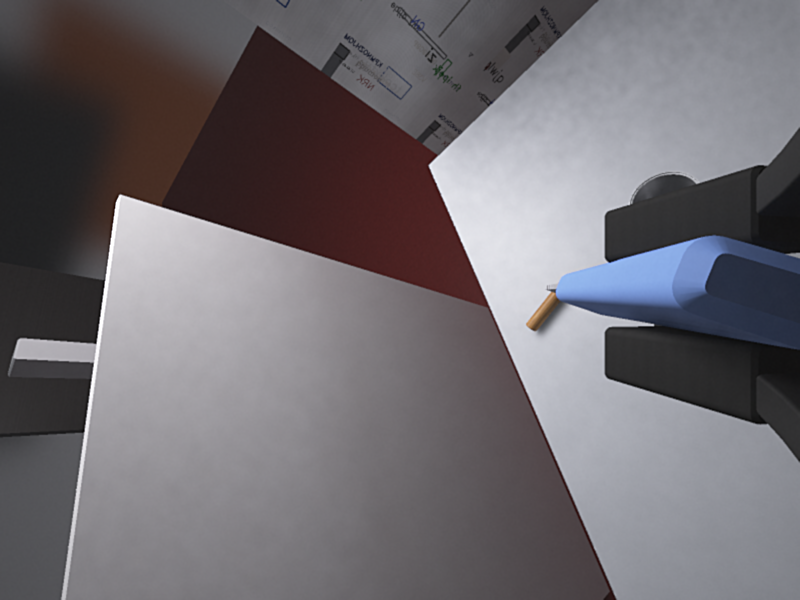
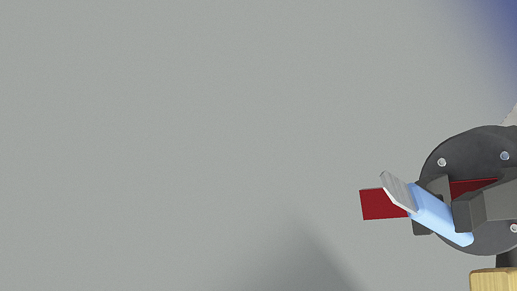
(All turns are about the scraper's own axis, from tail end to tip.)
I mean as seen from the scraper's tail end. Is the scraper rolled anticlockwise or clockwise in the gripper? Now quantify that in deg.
clockwise, 20 deg
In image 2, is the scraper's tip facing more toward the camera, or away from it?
toward
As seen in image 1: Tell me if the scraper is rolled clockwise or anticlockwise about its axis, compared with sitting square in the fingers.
clockwise
